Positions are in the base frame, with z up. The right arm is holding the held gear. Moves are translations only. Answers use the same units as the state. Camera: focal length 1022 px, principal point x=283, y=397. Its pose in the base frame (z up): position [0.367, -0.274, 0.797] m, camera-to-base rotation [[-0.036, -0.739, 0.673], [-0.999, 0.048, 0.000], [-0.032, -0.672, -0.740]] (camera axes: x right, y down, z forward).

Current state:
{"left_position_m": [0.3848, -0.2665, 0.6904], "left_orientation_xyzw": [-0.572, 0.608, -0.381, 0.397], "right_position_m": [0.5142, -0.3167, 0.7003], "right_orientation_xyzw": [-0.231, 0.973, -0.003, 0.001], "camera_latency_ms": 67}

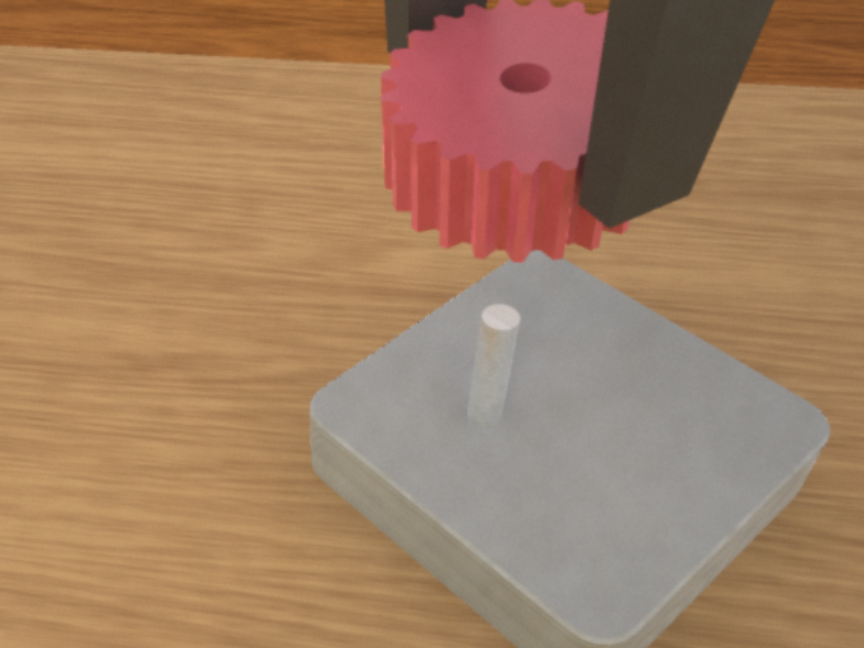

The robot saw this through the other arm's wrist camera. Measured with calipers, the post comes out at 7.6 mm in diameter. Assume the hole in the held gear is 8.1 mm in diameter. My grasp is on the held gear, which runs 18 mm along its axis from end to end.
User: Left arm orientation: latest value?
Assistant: [-0.572, 0.608, -0.381, 0.397]
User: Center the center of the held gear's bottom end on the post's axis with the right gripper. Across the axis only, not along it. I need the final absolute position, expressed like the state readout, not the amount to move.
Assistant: [0.5143, -0.3183, 0.7003]
